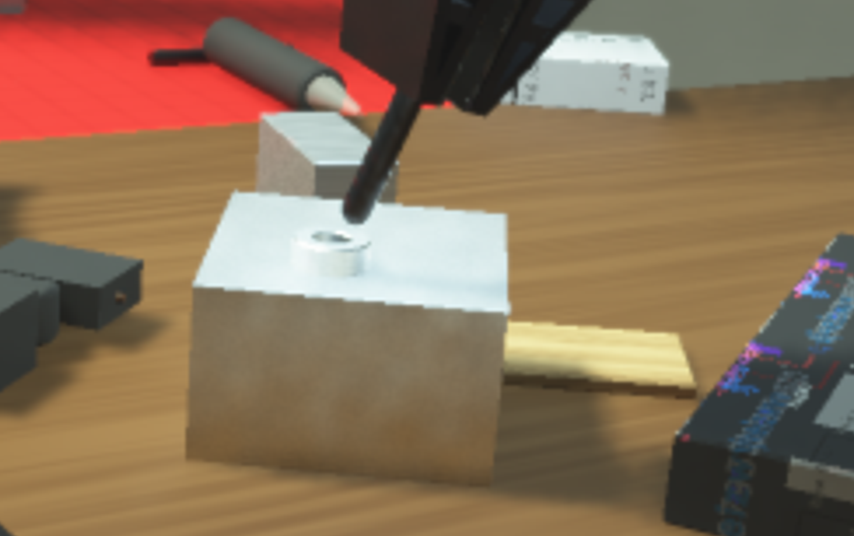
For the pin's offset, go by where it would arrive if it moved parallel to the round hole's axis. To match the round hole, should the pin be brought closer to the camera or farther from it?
Farther

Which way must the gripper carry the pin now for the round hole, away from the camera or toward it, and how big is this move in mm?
Away from the camera, 3.4 mm.

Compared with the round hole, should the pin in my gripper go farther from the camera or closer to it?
It should go farther from the camera.

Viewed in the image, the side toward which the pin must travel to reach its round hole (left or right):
Left

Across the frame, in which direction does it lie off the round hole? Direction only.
right

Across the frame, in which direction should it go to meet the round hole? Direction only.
left

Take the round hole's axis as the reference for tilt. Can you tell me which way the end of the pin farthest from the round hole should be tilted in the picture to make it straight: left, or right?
Left
